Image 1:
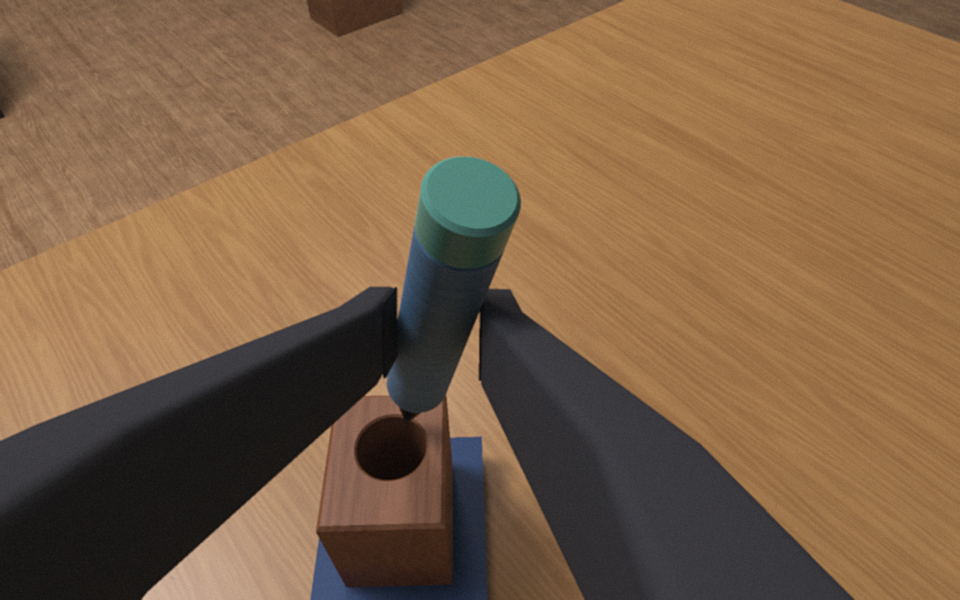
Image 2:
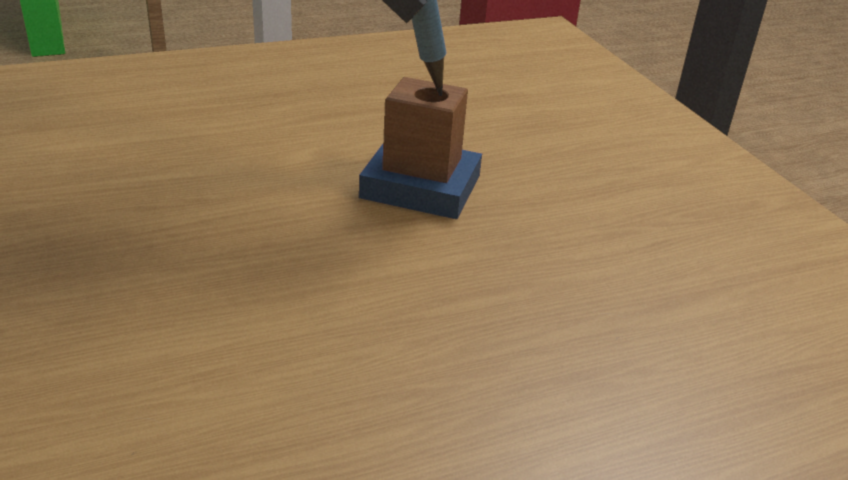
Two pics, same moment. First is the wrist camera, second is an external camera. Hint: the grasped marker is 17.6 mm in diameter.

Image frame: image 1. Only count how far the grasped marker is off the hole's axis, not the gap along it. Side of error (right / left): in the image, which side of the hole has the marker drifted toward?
Right
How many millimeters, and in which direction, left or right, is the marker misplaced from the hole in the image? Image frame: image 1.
6.8 mm, right
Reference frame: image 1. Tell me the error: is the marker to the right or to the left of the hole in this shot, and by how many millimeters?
To the right, 6.8 millimeters
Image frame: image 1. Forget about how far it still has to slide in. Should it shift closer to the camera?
Yes
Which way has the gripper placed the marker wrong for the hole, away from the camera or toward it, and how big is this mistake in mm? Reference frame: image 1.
Away from the camera, 6.6 mm.
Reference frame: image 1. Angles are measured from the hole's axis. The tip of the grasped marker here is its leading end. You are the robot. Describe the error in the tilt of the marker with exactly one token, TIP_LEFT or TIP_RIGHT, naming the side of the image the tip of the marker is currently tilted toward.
TIP_LEFT
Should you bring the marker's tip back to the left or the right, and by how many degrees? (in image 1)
The right, 8°
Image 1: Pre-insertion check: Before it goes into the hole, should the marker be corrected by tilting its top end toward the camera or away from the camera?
Its top end should be tilted 13° away from the camera.
